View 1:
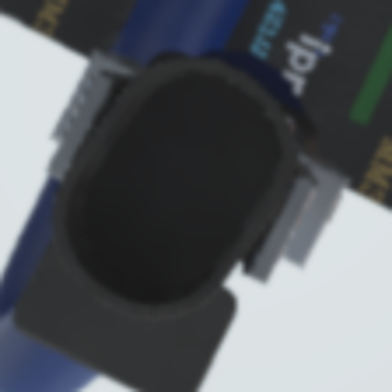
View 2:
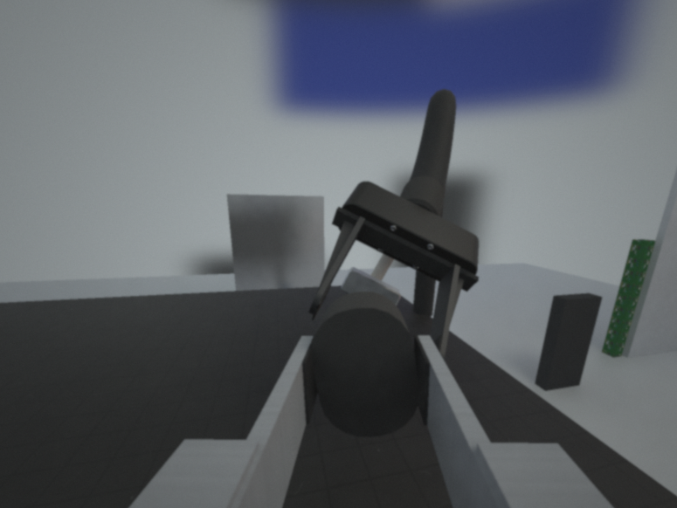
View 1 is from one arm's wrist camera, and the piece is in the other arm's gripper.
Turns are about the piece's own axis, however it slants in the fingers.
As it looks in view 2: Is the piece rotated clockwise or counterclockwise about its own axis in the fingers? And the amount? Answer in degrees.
Counterclockwise, 8.0°
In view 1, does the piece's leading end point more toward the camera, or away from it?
Toward
